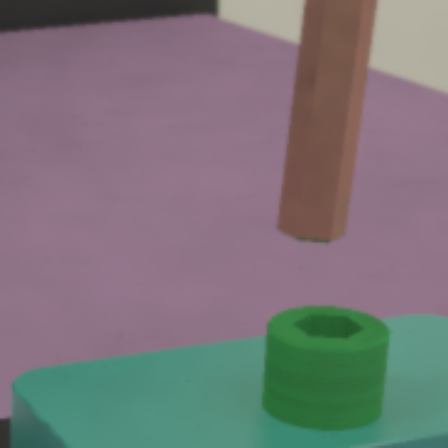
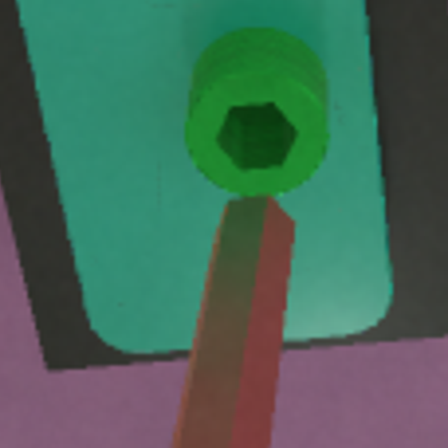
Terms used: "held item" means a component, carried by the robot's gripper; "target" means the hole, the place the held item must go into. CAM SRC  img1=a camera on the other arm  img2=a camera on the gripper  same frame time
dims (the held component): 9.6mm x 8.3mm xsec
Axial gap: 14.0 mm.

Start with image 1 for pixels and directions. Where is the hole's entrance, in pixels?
(328, 326)
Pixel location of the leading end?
(310, 235)
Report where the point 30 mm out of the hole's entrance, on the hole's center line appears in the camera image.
(345, 120)
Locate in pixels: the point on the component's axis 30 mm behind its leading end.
(339, 15)
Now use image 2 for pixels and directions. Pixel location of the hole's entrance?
(256, 137)
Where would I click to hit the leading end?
(255, 225)
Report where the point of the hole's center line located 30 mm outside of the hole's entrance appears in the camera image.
(250, 274)
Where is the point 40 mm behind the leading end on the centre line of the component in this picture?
(223, 422)
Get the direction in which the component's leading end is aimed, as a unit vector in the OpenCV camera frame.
[0.06, -0.47, 0.88]
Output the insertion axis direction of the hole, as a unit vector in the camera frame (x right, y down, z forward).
[0.01, -0.54, 0.84]
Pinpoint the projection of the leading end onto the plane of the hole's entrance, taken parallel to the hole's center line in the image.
(258, 165)
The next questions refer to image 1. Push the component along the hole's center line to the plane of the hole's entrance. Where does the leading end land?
(303, 328)
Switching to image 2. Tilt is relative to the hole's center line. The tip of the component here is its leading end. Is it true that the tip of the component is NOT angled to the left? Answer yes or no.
yes
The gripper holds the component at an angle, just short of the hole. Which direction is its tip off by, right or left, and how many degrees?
Right, 3 degrees
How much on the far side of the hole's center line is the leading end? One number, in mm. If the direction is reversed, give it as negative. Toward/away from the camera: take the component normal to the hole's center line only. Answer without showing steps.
+4.0
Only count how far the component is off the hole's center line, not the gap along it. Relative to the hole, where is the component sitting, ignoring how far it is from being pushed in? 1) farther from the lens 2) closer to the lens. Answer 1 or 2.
1
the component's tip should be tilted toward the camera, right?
yes
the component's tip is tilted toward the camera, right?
no
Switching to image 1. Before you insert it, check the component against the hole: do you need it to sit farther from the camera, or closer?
Farther
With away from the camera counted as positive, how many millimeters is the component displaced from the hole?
-1.8 mm
